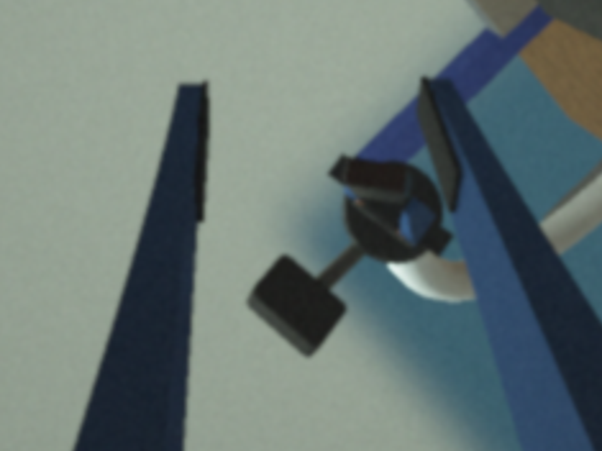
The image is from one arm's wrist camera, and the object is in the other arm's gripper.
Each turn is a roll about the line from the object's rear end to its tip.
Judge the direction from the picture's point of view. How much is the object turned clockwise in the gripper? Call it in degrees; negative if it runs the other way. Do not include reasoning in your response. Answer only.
-28

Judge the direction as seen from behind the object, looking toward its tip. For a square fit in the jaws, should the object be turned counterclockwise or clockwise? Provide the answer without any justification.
Counterclockwise

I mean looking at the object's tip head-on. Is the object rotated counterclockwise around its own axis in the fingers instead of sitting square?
Yes
